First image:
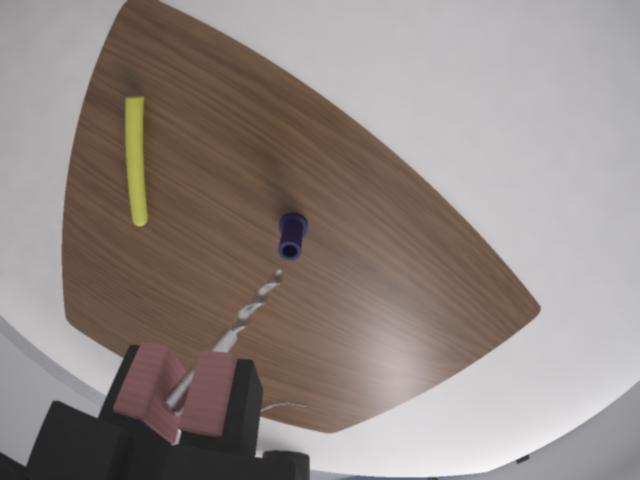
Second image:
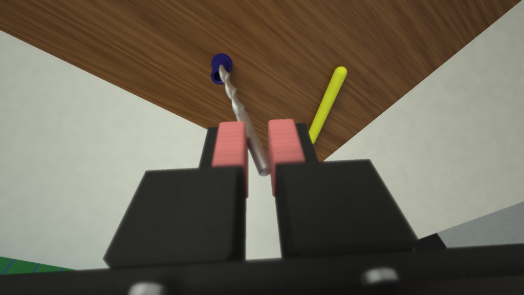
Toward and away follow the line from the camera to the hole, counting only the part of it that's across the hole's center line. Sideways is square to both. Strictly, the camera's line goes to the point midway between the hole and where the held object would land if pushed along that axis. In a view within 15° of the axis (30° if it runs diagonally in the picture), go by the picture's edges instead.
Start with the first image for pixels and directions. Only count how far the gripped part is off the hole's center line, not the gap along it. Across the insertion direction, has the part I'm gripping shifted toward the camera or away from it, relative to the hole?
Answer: It has shifted away from the camera.
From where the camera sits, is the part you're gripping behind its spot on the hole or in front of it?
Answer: Behind
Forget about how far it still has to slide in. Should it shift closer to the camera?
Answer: Yes
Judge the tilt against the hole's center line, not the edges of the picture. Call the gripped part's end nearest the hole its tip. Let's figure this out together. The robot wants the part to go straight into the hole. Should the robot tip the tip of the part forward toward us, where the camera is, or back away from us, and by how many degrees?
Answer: Forward toward us, 7 degrees.
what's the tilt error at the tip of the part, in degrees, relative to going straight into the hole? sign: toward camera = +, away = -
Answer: -7°
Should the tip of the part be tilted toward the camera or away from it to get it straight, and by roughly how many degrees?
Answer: Toward the camera, 7°
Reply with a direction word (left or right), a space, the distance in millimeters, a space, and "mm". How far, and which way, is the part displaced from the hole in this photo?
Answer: left 2 mm
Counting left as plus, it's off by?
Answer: 2 mm
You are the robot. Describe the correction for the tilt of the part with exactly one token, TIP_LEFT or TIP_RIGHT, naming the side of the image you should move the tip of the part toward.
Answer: TIP_LEFT
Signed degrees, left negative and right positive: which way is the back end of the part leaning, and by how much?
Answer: -18°
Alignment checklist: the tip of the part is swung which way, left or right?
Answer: right
